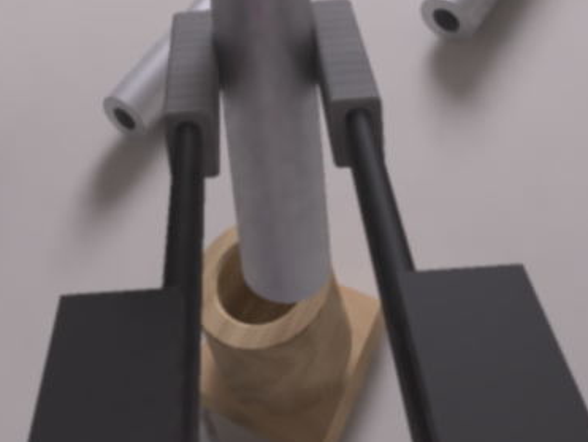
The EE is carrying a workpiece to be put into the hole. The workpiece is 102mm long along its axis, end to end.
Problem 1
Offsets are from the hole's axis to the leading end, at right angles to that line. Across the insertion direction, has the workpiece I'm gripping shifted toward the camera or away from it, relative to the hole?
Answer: It has shifted toward the camera.

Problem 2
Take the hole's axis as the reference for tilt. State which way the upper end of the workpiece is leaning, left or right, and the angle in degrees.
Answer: Right, 11 degrees

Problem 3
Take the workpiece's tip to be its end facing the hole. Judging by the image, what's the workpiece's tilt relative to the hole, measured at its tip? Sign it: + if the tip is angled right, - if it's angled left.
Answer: -11°

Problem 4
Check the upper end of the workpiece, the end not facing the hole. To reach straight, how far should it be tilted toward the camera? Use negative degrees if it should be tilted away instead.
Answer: 4°
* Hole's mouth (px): [260, 277]
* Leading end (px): [286, 264]
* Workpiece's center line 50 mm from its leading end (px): [266, 57]
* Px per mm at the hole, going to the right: 4.5
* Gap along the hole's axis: 12 mm
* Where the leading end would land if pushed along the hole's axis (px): [298, 300]
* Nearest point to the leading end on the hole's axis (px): [247, 241]
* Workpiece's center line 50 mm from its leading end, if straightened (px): [223, 82]
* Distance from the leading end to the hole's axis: 11 mm
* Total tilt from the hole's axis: 11 degrees
